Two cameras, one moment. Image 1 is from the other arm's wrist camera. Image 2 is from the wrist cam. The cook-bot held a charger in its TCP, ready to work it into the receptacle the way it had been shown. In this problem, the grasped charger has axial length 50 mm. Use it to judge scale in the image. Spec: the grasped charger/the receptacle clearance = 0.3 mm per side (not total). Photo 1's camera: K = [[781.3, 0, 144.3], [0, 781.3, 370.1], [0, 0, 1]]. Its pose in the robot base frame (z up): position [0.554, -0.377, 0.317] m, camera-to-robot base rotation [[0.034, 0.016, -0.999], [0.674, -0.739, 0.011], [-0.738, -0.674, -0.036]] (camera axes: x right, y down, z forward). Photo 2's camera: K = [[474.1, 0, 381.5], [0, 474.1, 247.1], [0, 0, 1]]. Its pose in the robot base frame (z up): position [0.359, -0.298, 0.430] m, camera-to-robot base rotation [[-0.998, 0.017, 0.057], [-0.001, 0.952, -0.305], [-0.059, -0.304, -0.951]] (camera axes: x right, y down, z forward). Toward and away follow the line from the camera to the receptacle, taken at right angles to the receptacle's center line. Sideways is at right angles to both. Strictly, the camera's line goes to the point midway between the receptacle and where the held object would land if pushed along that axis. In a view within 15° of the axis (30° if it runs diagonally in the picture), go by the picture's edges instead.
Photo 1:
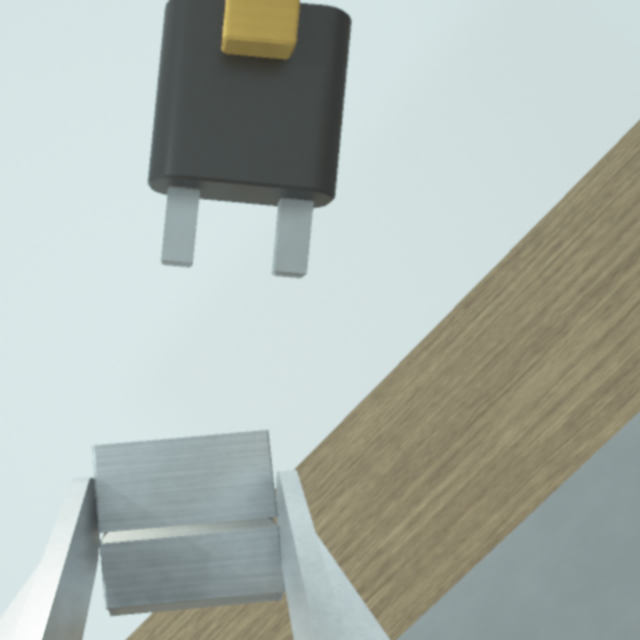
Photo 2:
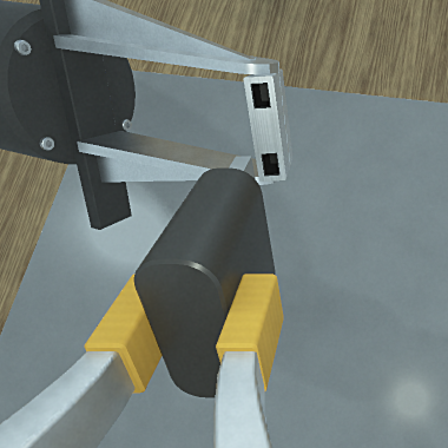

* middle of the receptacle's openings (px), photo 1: (178, 438)
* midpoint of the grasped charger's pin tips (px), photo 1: (232, 270)
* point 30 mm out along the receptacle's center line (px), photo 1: (164, 285)
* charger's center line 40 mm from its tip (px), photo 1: (252, 68)
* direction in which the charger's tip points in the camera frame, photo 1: [-0.10, 0.99, -0.02]
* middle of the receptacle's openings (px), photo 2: (265, 131)
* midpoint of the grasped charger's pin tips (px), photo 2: (252, 203)
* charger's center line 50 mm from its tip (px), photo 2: (194, 336)
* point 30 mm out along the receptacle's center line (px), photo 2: (251, 153)
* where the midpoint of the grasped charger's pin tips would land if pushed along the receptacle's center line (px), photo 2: (267, 171)
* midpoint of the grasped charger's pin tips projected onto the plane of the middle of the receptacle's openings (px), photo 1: (249, 431)
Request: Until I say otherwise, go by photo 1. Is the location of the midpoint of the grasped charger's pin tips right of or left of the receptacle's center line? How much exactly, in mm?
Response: right, 13.4 mm
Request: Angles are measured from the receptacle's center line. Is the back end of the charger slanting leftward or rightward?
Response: It slants rightward.
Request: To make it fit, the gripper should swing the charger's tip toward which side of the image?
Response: Right
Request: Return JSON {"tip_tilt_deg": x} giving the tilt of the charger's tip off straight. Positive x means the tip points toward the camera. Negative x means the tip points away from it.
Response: {"tip_tilt_deg": -4}
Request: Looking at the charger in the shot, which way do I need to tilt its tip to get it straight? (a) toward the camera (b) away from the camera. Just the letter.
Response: a
